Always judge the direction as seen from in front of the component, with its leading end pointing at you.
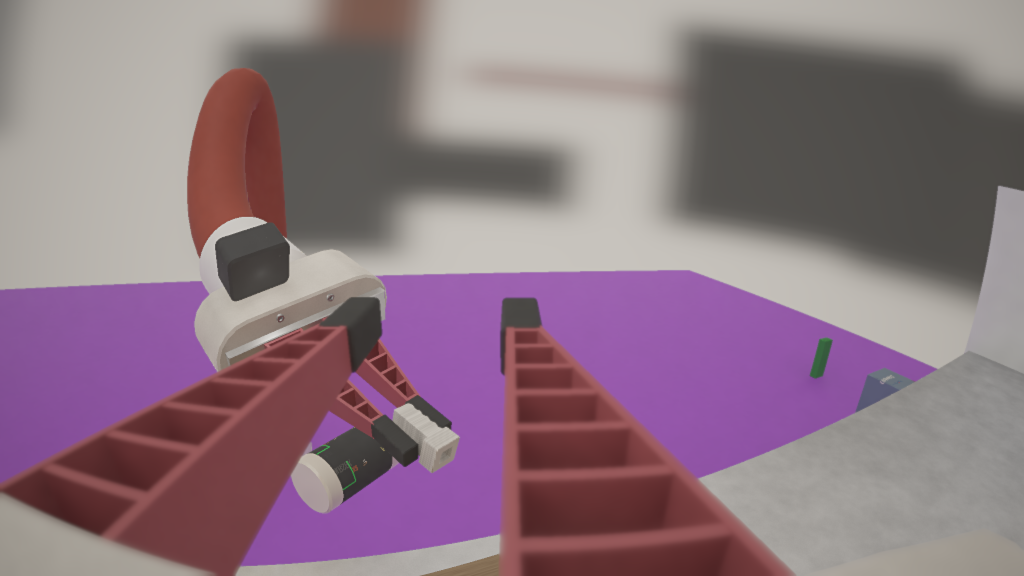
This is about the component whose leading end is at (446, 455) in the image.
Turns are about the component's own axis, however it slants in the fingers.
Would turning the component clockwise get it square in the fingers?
No
